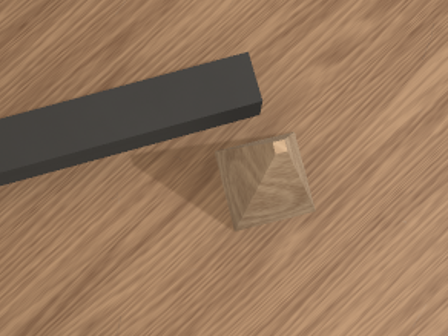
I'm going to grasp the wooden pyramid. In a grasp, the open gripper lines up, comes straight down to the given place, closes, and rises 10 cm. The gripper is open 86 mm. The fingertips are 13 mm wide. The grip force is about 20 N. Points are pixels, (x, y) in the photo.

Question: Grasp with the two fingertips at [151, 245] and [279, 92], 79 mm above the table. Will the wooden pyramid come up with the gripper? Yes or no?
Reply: No
